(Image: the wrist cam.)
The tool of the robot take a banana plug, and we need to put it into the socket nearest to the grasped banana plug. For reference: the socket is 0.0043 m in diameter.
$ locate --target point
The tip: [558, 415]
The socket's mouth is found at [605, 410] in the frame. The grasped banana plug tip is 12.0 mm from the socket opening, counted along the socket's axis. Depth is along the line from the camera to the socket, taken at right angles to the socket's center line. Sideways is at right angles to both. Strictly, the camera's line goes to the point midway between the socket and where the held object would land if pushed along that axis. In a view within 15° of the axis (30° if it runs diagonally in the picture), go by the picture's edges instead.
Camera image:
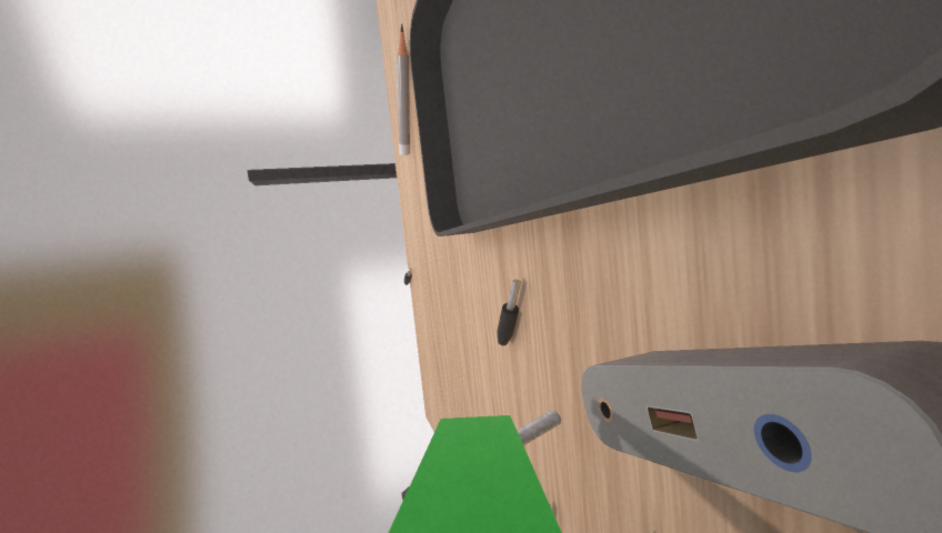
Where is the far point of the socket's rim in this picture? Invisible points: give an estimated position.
[601, 411]

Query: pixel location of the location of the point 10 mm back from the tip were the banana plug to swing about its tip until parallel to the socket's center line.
[523, 425]

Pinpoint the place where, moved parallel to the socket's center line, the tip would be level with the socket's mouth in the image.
[597, 405]

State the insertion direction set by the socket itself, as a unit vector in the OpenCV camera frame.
[0.94, -0.12, 0.31]

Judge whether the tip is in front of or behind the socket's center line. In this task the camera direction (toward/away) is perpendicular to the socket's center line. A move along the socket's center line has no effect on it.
Behind

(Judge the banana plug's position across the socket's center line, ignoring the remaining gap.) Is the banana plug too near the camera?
No

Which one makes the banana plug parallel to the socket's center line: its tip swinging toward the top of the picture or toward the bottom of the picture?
Down

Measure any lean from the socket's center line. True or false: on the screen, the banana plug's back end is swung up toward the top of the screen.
False

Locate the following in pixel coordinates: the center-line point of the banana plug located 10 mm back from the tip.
[525, 435]

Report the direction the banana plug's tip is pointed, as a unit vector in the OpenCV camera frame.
[0.89, -0.41, 0.22]

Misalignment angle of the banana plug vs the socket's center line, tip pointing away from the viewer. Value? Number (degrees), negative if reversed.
-12

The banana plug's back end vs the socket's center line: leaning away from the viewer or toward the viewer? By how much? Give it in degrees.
Away, 12 deg

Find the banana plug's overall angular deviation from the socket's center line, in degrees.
18 deg
